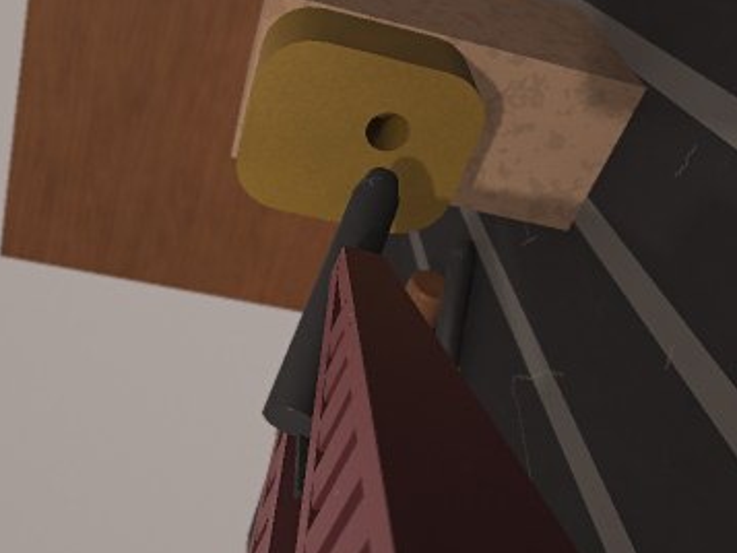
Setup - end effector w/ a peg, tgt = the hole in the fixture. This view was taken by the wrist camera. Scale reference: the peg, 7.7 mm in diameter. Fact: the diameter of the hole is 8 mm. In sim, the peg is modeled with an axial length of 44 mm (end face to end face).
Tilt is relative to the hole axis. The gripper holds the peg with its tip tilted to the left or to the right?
The tip is tilted to the right.
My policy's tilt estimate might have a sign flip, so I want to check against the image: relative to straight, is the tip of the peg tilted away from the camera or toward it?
The tip is tilted toward the camera.
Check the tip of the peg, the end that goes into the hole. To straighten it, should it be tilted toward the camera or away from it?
Away from it
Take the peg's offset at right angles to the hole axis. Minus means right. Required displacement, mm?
-1.9 mm
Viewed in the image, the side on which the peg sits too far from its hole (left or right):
Left
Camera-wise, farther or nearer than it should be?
Farther
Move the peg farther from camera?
No
